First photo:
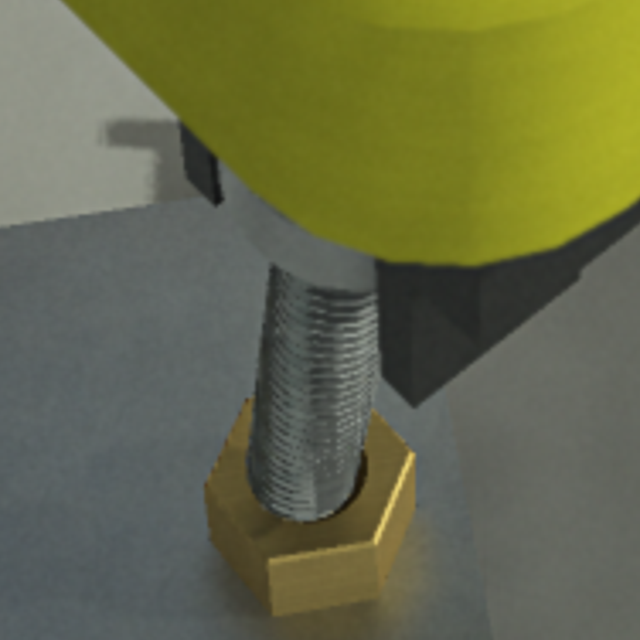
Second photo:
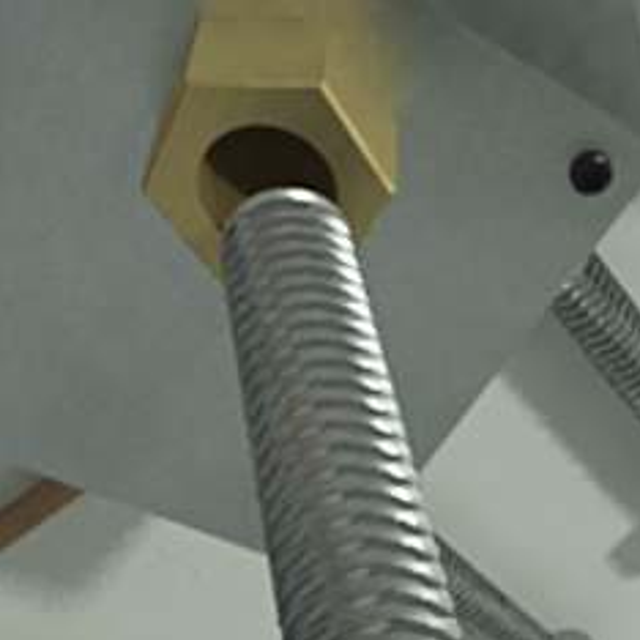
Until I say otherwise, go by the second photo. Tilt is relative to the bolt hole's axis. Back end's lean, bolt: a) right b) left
a
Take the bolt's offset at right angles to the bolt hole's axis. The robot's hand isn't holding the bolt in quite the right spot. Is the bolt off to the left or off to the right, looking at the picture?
It's off to the right.
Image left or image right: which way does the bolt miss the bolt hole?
Image right
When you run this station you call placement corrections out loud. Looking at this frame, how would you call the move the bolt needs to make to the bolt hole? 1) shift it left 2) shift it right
1
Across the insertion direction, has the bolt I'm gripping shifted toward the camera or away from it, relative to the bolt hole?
It has shifted away from the camera.
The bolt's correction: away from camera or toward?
Toward the camera.
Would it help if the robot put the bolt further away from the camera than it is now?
No
